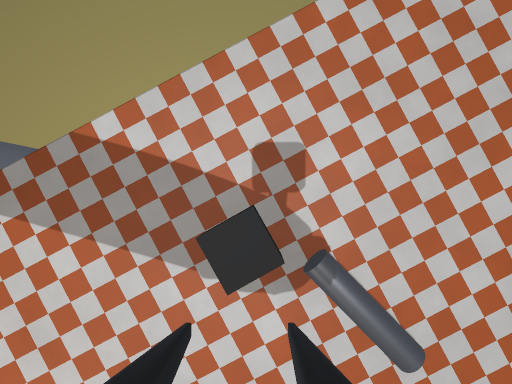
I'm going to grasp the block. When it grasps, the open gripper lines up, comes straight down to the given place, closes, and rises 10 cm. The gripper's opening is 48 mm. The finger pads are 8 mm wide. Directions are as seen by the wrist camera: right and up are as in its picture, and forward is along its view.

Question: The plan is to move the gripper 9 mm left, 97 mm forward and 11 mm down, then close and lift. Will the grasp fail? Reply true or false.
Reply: true
